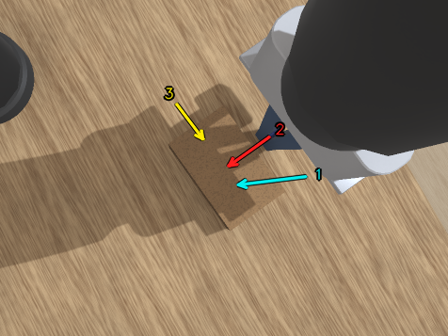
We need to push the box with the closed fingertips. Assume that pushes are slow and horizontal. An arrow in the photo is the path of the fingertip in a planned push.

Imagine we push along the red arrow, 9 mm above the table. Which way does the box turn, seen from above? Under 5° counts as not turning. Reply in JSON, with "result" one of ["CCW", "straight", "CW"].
{"result": "straight"}
